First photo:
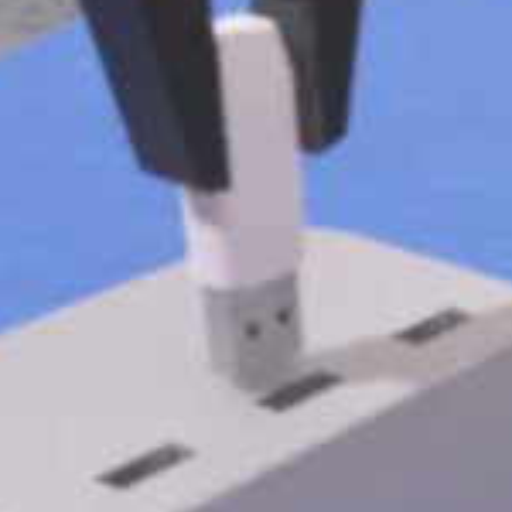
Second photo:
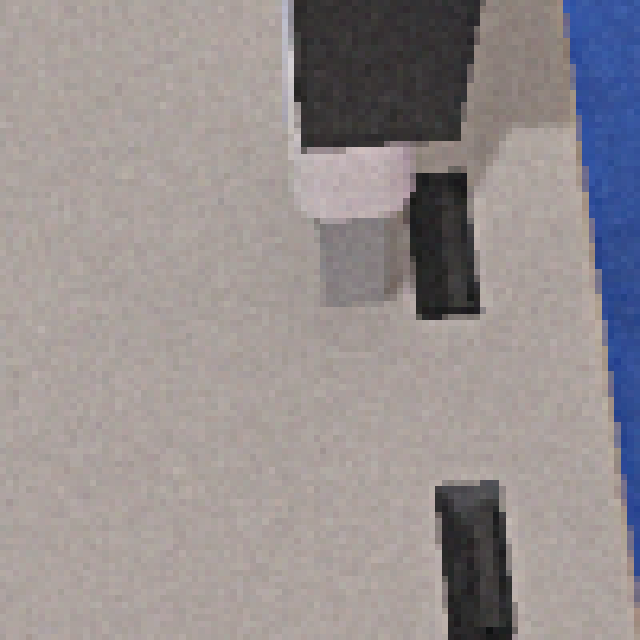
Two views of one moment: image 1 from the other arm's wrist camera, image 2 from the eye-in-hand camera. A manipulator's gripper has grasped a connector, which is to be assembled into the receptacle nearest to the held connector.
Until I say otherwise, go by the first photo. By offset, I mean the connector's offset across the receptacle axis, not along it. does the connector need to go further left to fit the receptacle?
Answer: no

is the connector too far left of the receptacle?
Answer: yes

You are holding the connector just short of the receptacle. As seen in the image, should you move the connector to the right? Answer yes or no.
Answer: Yes

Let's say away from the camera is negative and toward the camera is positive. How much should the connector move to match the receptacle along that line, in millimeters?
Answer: +4.9 mm
